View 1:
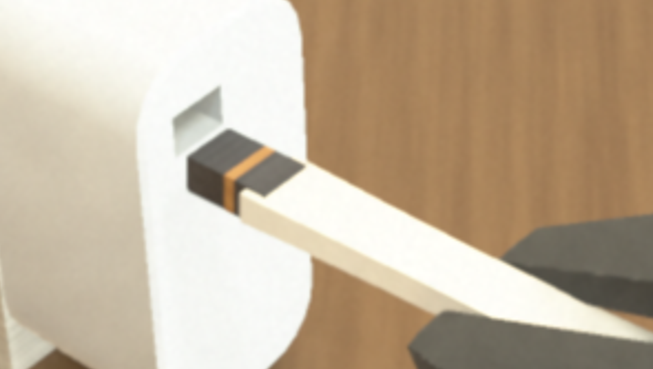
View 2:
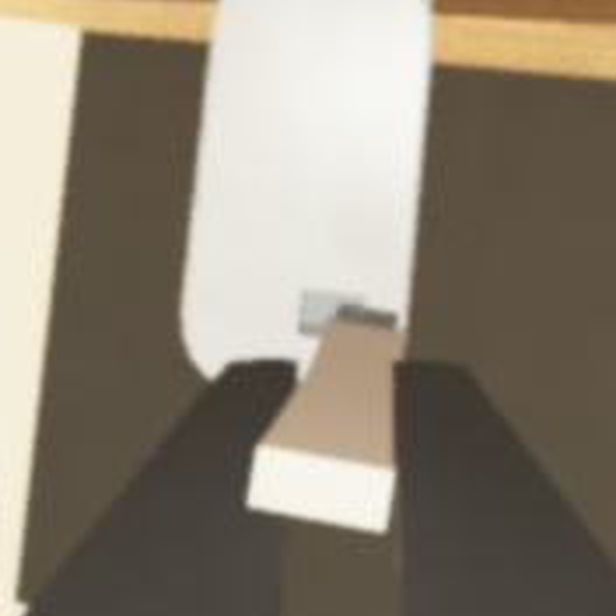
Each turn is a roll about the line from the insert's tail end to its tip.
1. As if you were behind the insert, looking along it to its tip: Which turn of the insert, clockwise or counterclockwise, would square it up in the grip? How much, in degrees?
counterclockwise, 9°
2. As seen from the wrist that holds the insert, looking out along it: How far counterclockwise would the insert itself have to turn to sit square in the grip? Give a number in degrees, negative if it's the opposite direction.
9
